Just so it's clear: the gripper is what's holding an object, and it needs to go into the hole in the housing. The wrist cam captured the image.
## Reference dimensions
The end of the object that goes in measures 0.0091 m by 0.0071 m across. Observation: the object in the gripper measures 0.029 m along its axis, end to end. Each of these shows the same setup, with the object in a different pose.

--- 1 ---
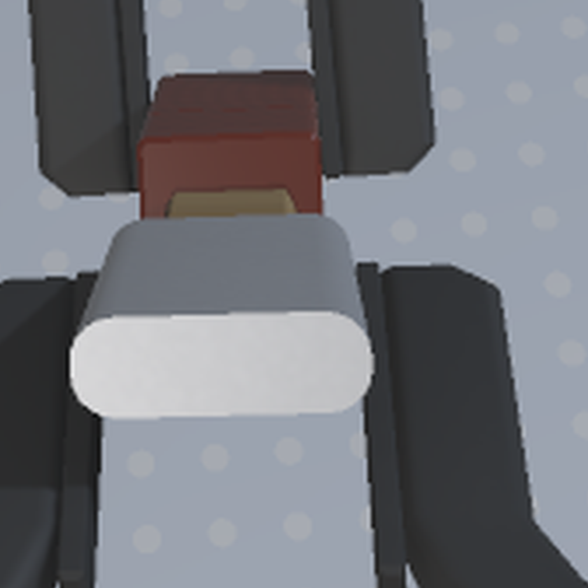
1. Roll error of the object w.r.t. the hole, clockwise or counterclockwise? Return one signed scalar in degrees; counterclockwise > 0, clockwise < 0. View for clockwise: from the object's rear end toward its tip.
0
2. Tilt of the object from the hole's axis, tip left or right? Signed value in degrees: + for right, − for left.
0
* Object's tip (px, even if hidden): [231, 227]
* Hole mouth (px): [231, 224]
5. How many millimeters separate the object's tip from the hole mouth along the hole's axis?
Hard to tell from nearly end-on: about 0 to 13 mm. A look from the side would settle it.

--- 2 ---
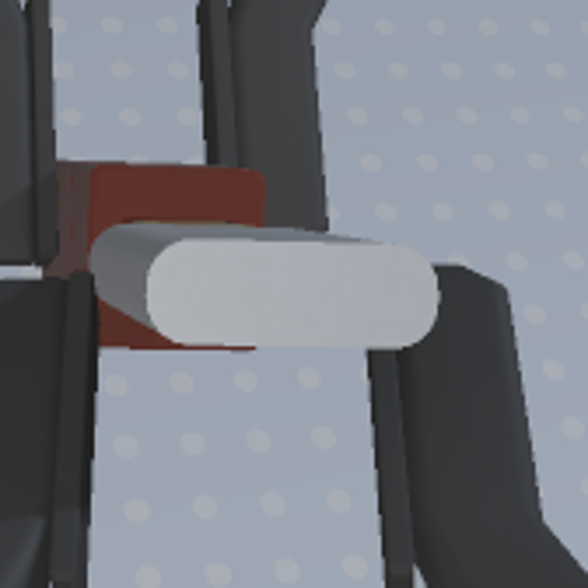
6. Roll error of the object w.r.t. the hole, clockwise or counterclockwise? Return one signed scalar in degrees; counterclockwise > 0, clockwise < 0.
0
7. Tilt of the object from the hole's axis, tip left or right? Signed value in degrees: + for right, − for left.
-1
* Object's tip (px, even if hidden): [183, 260]
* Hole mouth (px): [177, 258]
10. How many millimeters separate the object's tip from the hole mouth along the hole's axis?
Hard to tell from nearly end-on: about 0 to 15 mm. A look from the side would settle it.

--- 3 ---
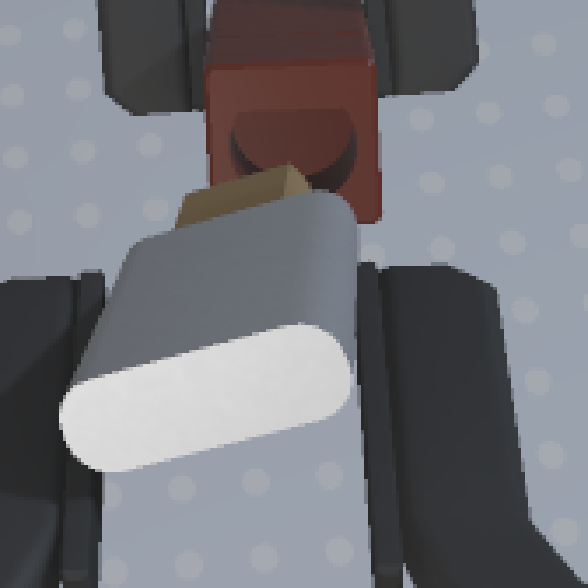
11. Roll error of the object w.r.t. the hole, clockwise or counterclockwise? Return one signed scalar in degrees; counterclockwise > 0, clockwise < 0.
16
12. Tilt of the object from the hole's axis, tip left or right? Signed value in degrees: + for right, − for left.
5
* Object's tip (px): [250, 211]
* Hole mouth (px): [292, 145]
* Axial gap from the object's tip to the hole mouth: 10 mm

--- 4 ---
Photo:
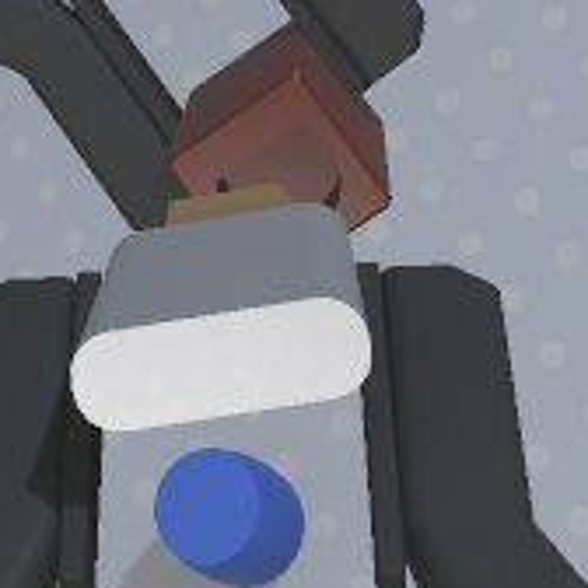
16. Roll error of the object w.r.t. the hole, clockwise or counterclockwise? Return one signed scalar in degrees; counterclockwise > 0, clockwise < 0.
-26
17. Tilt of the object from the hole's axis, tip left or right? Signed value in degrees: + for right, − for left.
-2
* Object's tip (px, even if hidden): [231, 227]
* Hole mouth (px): [278, 182]
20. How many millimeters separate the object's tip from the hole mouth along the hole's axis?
Hard to tell from nearly end-on: about 11 to 27 mm. A look from the side would settle it.

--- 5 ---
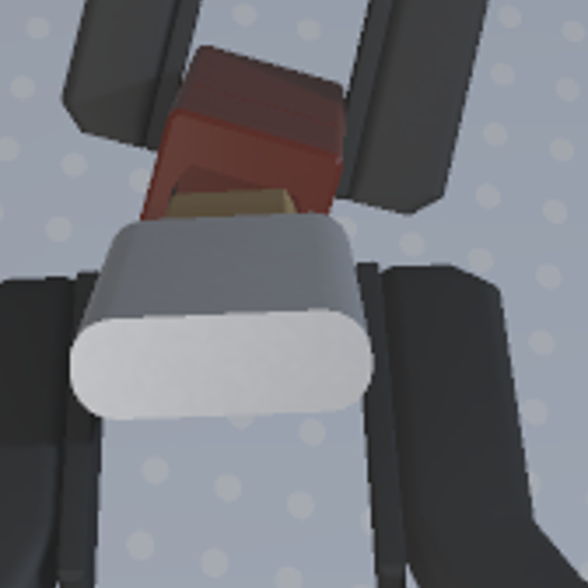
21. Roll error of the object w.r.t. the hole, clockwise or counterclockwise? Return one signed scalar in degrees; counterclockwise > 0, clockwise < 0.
19
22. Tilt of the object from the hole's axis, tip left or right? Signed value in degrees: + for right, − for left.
-2
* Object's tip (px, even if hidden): [231, 227]
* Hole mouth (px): [233, 216]
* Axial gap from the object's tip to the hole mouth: 2 mm

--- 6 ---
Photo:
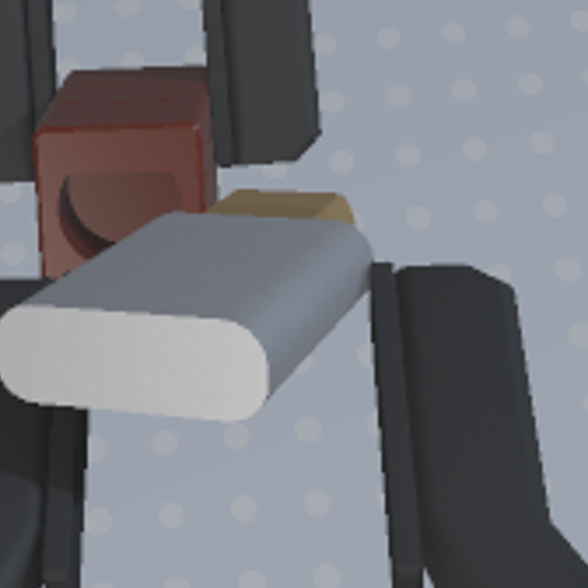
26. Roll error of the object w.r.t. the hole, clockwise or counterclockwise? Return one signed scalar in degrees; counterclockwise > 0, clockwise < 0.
0
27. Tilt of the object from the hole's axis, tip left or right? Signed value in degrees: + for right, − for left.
19
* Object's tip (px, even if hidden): [293, 227]
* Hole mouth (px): [120, 208]
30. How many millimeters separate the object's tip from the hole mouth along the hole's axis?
Hard to tell from nearly end-on: about 8 to 24 mm. A look from the side would settle it.

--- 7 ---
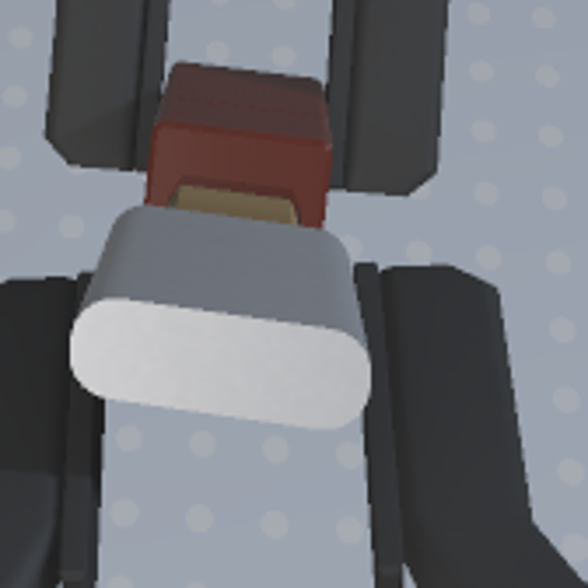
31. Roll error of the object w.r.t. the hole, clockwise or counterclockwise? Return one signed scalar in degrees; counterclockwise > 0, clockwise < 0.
0
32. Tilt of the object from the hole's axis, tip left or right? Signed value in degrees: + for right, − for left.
0
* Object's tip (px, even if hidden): [230, 227]
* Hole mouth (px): [232, 220]
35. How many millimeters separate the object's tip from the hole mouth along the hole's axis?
Hard to tell from nearly end-on: about 0 to 14 mm. A look from the side would settle it.
